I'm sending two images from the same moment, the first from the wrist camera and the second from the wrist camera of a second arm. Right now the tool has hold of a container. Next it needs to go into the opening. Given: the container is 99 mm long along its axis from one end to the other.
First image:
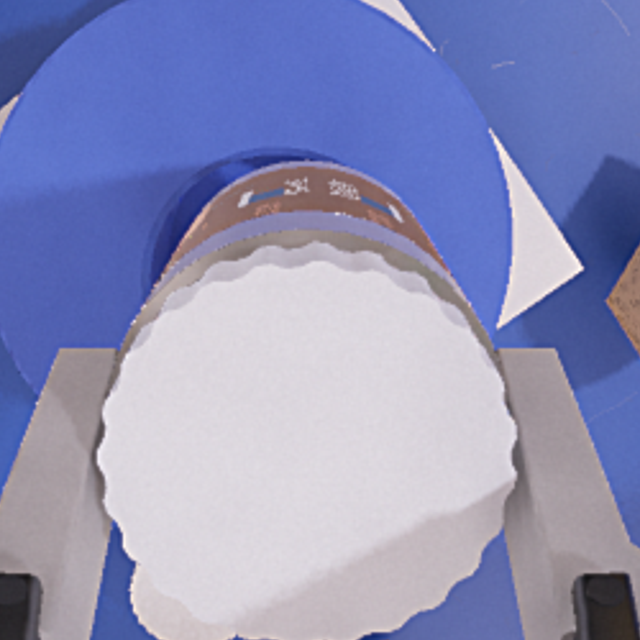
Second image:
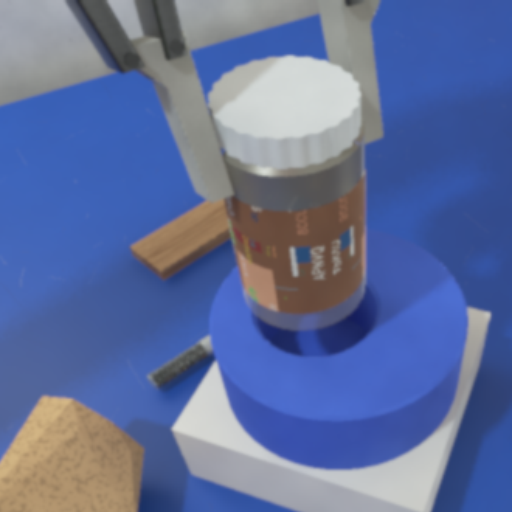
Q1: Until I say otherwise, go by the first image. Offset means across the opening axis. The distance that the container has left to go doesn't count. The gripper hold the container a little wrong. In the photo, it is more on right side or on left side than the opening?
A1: Right side
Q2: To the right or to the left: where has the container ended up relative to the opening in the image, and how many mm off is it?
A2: To the right, 7 mm
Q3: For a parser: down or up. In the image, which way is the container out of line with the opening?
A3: up
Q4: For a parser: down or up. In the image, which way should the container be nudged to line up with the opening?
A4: down
